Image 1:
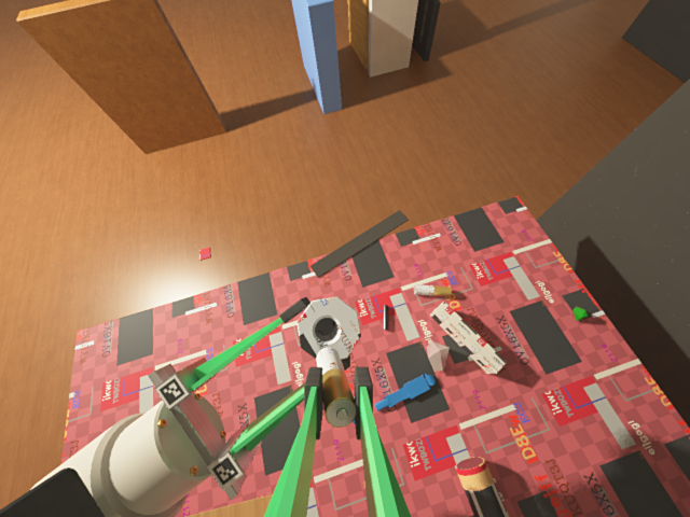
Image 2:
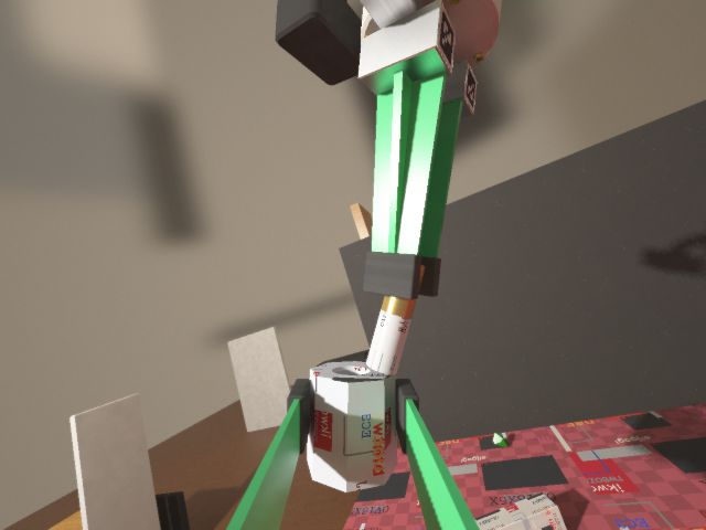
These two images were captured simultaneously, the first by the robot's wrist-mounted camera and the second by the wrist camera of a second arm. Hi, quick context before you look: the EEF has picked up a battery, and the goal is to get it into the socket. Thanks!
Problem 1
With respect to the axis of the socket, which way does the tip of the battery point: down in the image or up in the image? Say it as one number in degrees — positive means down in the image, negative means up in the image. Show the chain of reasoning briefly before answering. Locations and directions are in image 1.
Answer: Tip at (327, 358)
50 mm back along its center line: (341, 413)
If it were straight, that would be at (332, 382)
The difference has a component of 32.7 px down in the image
At about 2.45 px/mm, that's 32.7 / 2.45 = 13.3 mm
Its tail end leans asin(13.3 / 50) = 15° that way, so its tip points up in the image
So: -15
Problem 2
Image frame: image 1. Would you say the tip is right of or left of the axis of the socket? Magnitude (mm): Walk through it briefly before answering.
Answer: Tip at (327, 358), socket at (326, 329)
Gap along the axis ≈ 3.1 mm
Pushed straight in, it lands at (327, 357)
Its miss has a component of 1.2 px right
Scale that way ≈ 1.57 px/mm
Offset = 1.2 / 1.57 = 0.8 mm
So: 0.8 mm right
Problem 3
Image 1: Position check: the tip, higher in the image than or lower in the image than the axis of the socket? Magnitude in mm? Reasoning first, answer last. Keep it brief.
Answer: Tip at (327, 358), socket at (326, 329)
Gap along the axis ≈ 3.1 mm
Pushed straight in, it lands at (327, 357)
Its miss has a component of 27.2 px down in the image
Scale that way ≈ 1.63 px/mm
Offset = 27.2 / 1.63 = 16.7 mm
So: 16.7 mm lower
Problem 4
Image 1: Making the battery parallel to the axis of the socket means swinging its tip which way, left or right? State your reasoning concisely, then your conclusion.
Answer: Tip at (327, 358)
50 mm back along its center line: (341, 413)
If it were straight, that would be at (332, 382)
The difference has a component of 9.4 px right
At about 2.29 px/mm, that's 9.4 / 2.29 = 4.1 mm
Its tail end leans asin(4.1 / 50) = 5° that way, so its tip points left
So: right
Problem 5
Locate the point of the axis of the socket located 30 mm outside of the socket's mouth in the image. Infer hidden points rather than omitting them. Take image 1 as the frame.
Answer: (328, 335)
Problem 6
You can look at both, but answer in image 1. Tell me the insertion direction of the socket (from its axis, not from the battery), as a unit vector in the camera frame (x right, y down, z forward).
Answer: [-0.10, 0.16, 0.98]
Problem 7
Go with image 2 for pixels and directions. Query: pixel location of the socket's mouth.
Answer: (350, 370)
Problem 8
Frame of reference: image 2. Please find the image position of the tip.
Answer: (381, 368)
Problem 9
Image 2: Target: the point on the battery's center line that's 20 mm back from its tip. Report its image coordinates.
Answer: (392, 325)
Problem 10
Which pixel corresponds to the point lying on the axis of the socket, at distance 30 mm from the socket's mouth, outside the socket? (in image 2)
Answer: (351, 307)
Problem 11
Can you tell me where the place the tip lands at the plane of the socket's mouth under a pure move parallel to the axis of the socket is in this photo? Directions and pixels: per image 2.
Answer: (381, 375)
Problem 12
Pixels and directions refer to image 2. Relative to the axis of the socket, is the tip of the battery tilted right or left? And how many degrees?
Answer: 15 degrees left
